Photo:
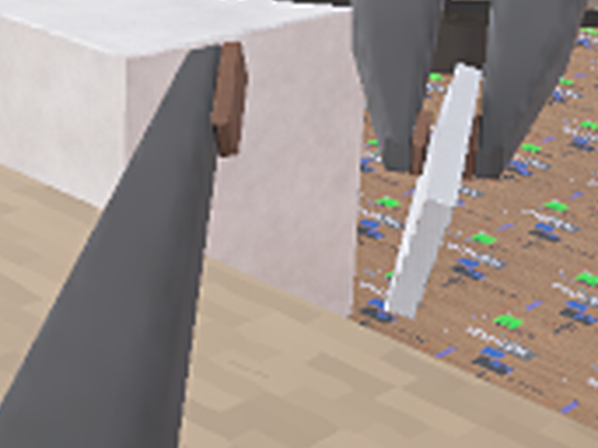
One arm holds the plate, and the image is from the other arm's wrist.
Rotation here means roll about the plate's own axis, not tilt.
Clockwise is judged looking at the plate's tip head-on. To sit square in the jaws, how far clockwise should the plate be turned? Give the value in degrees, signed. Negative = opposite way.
-15
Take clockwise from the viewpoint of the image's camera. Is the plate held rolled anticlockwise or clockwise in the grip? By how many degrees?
15° clockwise
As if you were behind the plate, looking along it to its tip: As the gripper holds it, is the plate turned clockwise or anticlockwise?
Anticlockwise
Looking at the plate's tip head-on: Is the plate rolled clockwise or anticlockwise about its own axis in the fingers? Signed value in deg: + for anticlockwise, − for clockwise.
-15
